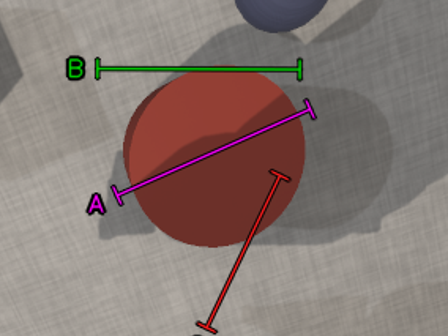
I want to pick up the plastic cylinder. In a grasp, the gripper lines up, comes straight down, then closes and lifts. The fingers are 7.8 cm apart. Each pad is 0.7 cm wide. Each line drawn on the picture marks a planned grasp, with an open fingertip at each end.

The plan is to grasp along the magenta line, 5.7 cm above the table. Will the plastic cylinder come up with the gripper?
Yes
